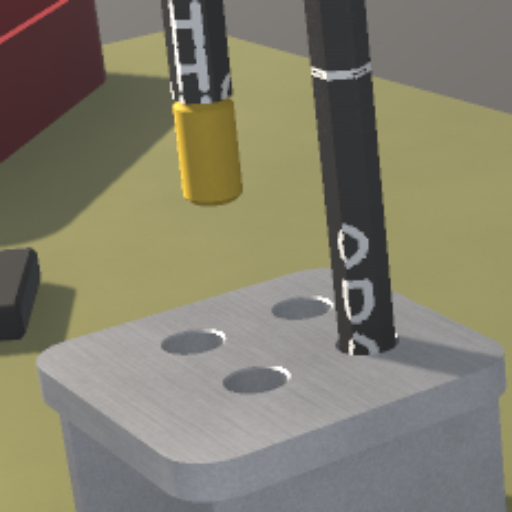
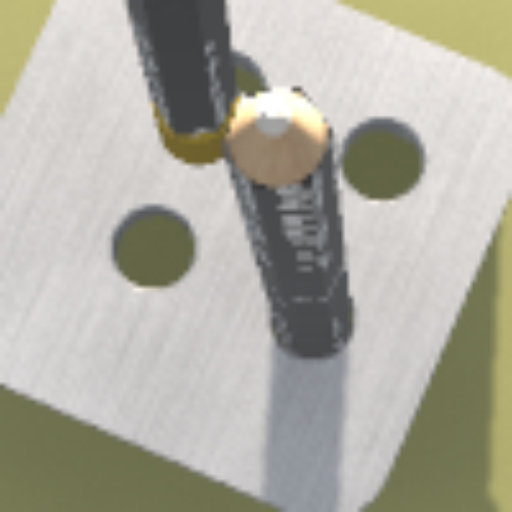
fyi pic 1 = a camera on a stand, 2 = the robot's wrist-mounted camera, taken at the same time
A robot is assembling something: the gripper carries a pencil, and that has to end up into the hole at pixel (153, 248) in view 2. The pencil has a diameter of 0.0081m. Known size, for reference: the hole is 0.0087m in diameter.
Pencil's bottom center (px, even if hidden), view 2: [199, 126]
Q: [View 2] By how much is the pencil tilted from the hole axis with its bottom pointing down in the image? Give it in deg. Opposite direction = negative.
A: 0
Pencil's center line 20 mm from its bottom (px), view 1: [198, 57]
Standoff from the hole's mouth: 23.3 mm
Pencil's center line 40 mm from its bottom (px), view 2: [183, 39]
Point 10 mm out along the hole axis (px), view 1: [248, 313]
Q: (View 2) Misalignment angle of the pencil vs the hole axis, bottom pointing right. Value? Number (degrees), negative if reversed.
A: -1
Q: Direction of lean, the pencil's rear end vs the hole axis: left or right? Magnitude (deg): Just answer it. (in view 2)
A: Right, 1°
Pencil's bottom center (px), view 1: [214, 199]
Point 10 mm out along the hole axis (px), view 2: [146, 234]
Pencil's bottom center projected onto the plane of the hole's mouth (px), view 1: [233, 353]
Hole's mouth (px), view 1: [256, 379]
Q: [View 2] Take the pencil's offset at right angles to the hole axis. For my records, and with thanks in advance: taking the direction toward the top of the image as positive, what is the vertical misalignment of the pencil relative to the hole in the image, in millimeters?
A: +8.6 mm
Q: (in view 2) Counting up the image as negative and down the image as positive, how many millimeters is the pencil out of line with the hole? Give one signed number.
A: -8.6 mm
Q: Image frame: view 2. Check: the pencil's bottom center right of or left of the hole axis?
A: Right
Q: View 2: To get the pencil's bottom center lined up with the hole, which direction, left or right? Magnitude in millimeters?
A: Left, 6.2 mm
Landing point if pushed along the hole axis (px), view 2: [213, 167]
